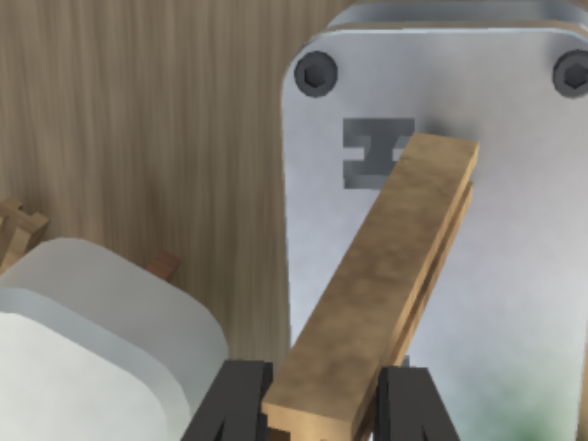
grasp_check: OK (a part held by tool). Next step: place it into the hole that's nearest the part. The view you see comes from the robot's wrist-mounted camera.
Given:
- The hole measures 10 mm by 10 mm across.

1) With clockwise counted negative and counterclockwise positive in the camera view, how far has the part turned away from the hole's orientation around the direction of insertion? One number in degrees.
-6°

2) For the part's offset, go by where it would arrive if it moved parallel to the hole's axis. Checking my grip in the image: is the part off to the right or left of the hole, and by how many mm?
Right, 8.8 mm

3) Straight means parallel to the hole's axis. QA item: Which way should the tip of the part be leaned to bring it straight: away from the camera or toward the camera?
The tip should be leaned 13° away from the camera.

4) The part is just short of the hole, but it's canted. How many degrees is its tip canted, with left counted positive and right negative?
-3°
